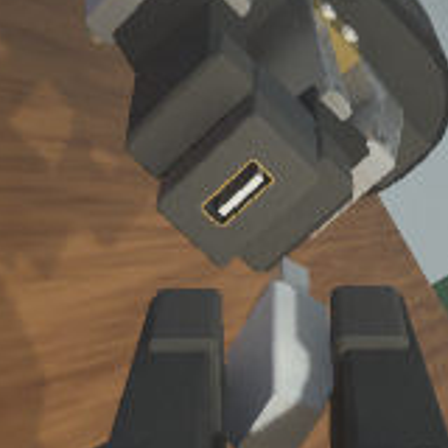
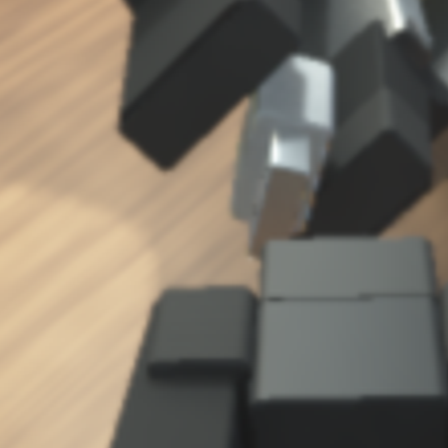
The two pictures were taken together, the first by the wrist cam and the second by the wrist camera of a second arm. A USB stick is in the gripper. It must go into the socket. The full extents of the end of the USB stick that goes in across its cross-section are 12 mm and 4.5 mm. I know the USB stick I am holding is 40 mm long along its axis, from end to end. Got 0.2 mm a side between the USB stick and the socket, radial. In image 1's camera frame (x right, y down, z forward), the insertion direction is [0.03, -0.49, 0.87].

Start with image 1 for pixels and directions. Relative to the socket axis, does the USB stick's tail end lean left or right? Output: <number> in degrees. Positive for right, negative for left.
0
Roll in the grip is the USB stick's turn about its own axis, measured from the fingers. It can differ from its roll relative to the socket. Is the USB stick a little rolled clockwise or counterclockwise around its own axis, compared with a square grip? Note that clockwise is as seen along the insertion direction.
clockwise
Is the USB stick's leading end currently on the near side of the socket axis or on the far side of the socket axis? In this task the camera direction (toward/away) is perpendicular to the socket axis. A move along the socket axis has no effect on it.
far side
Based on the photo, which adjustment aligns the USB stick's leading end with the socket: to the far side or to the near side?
near side
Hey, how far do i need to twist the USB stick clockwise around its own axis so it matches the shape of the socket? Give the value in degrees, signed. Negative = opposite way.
17
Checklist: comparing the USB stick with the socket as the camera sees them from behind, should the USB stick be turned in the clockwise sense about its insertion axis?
Yes
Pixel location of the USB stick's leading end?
(276, 293)
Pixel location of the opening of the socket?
(236, 193)
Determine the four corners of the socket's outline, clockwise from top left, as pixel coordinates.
(201, 207), (252, 160), (273, 179), (221, 226)
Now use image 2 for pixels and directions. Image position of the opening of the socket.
(349, 347)
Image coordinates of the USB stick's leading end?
(277, 216)
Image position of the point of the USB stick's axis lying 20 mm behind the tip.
(281, 149)
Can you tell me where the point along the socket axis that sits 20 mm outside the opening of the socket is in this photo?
(347, 261)
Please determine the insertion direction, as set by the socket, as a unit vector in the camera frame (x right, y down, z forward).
[0.00, 0.50, -0.87]
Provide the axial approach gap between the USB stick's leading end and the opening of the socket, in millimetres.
29.1
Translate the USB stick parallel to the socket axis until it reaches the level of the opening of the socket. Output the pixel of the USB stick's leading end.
(270, 335)
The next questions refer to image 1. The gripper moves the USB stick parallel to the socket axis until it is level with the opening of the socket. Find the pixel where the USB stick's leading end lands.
(275, 218)
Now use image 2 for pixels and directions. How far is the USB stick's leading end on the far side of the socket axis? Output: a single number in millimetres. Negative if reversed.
-1.2
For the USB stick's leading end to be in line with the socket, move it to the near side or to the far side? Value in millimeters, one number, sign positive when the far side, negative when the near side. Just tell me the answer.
1.2
